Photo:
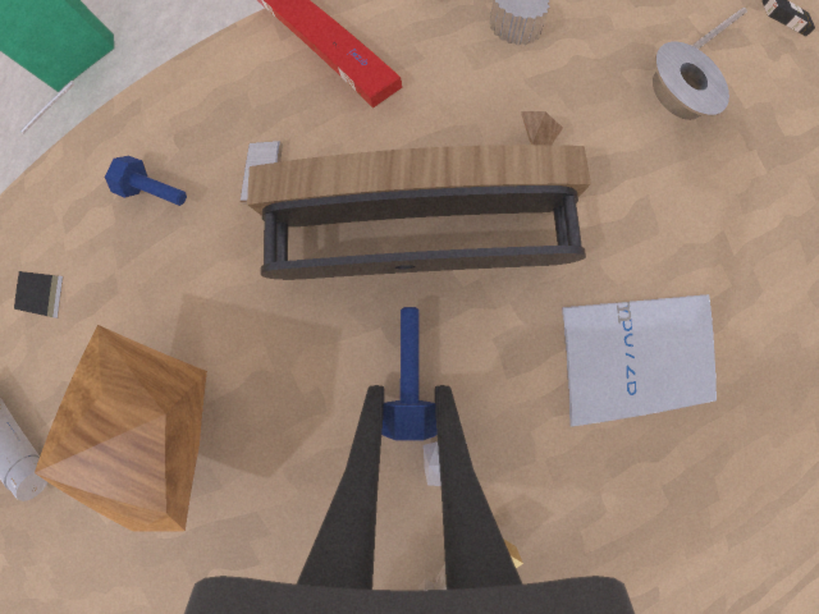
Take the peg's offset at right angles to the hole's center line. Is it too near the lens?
No
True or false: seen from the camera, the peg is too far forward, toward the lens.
False
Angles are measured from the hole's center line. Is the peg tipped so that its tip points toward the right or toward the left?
Its tip points toward the right.
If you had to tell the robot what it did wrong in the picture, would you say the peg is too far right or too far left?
I'd say it's too far right.
